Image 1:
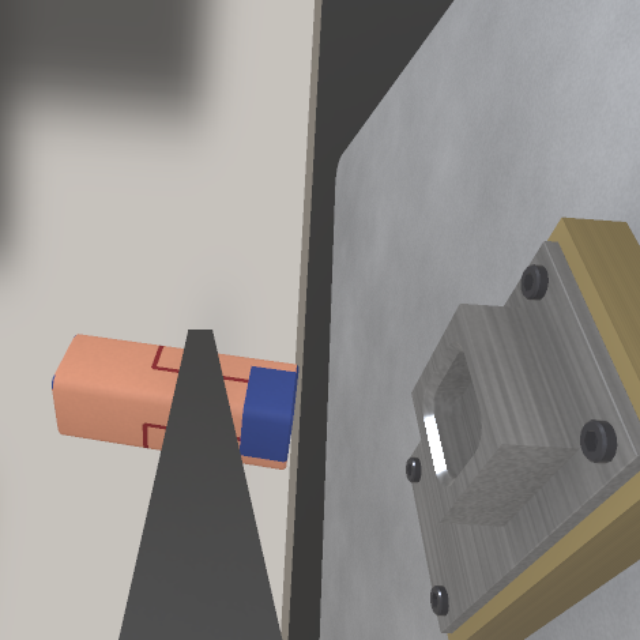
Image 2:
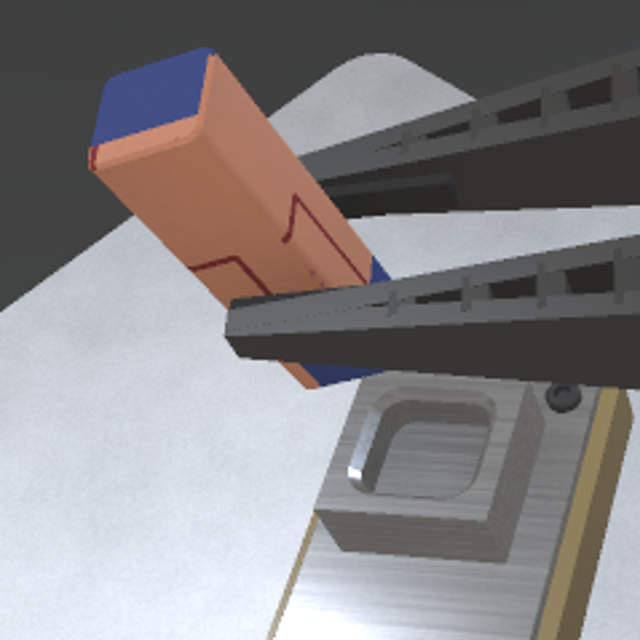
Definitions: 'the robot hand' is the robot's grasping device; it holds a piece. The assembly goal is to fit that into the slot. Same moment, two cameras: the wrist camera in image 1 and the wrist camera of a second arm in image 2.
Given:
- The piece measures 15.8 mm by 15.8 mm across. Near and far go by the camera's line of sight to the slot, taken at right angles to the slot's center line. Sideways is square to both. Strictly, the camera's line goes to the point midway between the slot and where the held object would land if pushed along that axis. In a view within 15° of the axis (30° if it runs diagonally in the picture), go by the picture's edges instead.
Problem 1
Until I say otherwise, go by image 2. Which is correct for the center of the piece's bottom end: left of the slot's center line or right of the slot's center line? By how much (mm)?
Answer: left, 2.4 mm

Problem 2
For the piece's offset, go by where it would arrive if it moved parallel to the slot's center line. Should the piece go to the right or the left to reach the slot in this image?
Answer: The right

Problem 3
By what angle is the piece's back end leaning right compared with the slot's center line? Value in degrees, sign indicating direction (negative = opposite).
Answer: -11

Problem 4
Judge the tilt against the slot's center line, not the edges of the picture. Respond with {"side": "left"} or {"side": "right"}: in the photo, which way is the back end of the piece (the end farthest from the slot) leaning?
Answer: {"side": "left"}

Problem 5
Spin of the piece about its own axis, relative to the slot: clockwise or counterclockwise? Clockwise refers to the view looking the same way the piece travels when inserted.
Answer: counterclockwise

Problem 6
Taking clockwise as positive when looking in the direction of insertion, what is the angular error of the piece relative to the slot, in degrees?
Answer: -11°

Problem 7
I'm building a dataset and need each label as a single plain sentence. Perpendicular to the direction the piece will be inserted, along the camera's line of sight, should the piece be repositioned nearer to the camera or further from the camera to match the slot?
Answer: It should be repositioned further from the camera.

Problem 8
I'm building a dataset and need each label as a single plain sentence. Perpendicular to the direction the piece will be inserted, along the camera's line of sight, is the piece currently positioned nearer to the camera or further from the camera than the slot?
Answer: It is positioned nearer to the camera.

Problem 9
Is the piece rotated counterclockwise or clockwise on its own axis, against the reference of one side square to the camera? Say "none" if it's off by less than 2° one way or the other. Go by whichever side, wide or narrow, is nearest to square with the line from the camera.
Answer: clockwise
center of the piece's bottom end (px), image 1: [292, 417]
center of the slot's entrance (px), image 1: [449, 414]
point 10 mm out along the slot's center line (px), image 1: [398, 411]
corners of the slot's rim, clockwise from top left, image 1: [456, 341], [481, 432], [442, 486], [423, 399]
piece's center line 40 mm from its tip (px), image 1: [95, 387]
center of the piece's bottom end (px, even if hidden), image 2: [353, 340]
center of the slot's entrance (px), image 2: [422, 441]
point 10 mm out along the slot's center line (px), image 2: [403, 403]
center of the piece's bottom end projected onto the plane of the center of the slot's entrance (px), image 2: [416, 461]
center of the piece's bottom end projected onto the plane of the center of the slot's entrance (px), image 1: [442, 426]

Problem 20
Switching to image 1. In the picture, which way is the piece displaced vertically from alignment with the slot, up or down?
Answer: Down

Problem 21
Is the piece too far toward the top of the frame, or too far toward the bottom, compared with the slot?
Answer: Too far toward the bottom
